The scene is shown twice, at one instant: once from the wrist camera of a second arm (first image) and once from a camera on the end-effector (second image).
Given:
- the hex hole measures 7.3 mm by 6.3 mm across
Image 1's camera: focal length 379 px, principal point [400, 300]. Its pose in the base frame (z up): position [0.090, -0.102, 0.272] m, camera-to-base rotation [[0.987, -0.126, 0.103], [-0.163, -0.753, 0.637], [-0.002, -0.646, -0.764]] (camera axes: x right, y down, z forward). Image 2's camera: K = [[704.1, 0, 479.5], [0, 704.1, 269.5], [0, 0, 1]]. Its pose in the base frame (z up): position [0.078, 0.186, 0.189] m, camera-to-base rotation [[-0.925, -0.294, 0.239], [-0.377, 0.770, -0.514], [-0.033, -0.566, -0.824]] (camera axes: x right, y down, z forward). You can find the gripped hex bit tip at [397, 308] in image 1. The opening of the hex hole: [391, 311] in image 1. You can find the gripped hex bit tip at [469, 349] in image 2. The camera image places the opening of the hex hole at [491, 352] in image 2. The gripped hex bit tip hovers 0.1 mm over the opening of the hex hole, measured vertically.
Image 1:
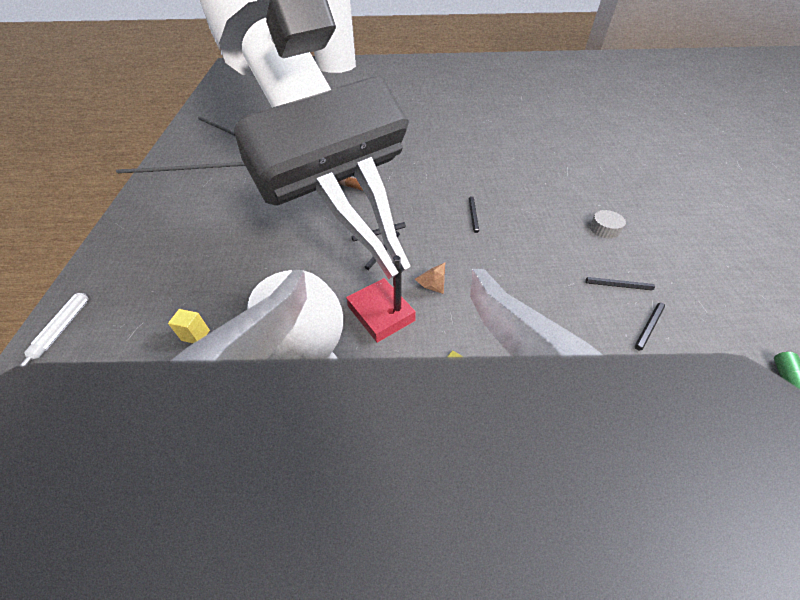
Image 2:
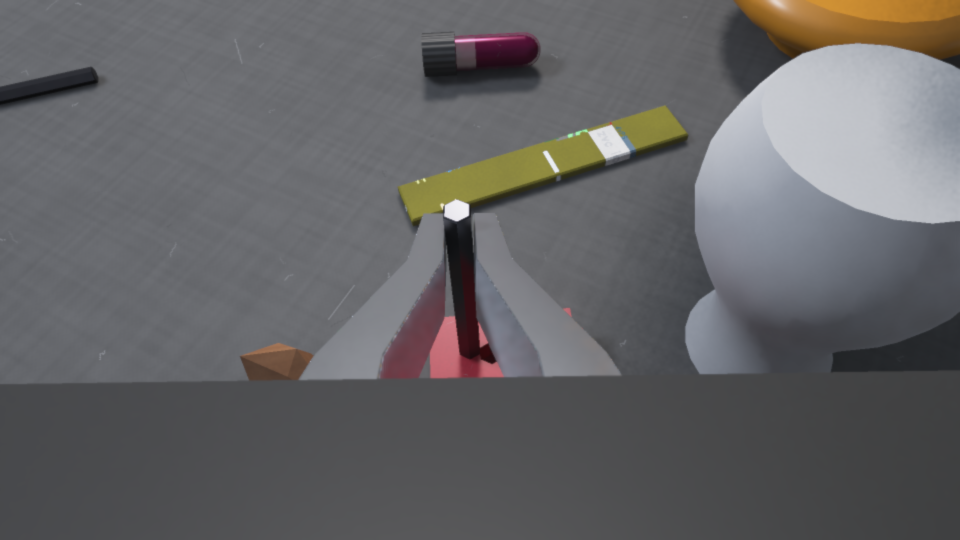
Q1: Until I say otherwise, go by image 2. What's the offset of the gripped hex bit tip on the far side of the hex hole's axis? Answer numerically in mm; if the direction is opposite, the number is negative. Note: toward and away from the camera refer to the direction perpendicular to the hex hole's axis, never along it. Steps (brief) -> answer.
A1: Image 2: lower end at [469, 349], hex hole at [491, 352]
Image 1: lower end at [397, 308], hex hole at [391, 311]
Let g be the gap along the axis, d the offset away from image 2's camera, and s the offset to the right in image 2
s ≈ -5.9 mm
In image 2 it looks 1.1 mm out along the axis: 0.47 g + 0.88 d + 0.03 s = 1.1
In image 1 it looks 1.7 mm out along the axis: 0.62 g - 0.66 d - 0.42 s = 1.7
Solving: g = 0.2 mm, d = 1.4 mm
=> 1.4

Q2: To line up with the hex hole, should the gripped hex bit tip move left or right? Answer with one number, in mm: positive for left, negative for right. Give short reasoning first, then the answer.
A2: Lower end at [469, 349], hex hole at [491, 352]
Gap along the axis ≈ 0.1 mm
Pushed straight in, it lands at [469, 350]
Its miss has a component of 21.2 px left
Scale that way ≈ 3.57 px/mm
Offset = 21.2 / 3.57 = 5.9 mm
=> -5.9
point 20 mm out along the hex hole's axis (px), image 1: [390, 296]
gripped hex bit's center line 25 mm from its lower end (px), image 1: [397, 289]
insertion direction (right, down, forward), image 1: [0.00, 0.65, 0.76]
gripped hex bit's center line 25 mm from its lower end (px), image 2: [465, 302]
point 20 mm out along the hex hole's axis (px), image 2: [489, 316]
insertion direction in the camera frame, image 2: [0.03, 0.57, 0.82]
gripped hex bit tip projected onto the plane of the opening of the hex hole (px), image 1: [397, 309]

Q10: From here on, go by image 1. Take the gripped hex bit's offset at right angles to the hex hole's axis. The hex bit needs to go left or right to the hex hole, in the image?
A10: Left

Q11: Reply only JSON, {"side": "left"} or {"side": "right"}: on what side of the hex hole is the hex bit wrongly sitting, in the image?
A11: {"side": "right"}
